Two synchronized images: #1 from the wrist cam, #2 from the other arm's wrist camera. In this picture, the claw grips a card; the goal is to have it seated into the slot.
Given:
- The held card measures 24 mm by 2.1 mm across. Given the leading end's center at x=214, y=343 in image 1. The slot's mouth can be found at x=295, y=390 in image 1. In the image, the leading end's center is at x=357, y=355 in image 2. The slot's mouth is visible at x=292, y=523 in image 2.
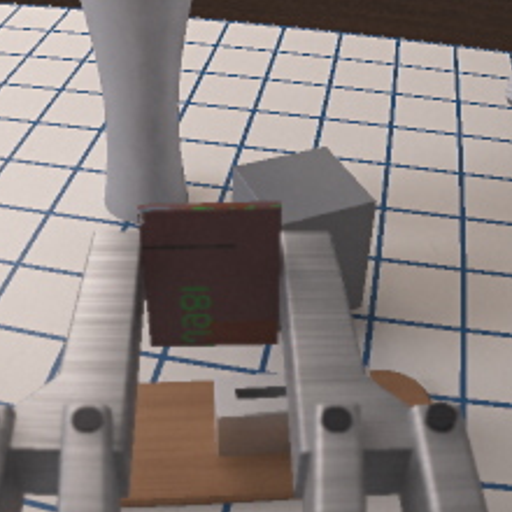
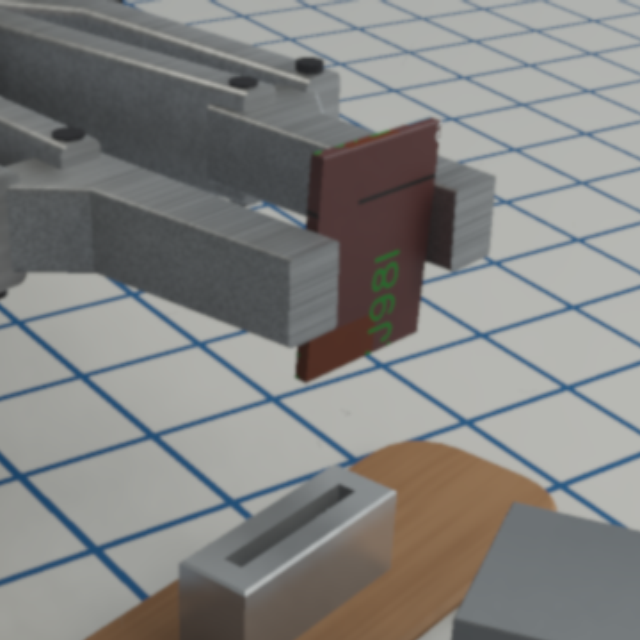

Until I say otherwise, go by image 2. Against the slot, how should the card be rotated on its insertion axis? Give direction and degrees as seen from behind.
Anticlockwise 3°
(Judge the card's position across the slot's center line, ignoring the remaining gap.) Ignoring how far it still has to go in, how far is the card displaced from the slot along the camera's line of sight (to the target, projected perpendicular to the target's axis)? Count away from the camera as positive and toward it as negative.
+15.4 mm
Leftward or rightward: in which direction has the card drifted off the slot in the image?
Rightward
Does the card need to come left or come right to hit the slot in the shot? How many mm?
Left, 7.9 mm
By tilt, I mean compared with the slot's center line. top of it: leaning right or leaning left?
right
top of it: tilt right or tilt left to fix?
left
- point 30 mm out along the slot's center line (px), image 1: x=305, y=283
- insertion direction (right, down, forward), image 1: [0.00, 0.83, 0.56]
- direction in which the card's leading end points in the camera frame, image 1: [0.03, 0.84, 0.54]
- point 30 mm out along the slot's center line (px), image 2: x=300, y=328
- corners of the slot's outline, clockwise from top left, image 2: x=223, y=558, x=339, y=483, x=356, y=491, x=241, y=567
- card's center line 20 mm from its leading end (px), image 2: x=370, y=222
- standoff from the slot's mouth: 18.5 mm
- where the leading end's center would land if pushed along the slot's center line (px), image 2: x=351, y=467
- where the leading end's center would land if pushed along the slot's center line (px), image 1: x=214, y=405
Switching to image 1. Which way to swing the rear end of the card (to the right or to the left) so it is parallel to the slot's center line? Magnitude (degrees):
right, 2°
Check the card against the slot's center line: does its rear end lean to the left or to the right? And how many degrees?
left, 2°
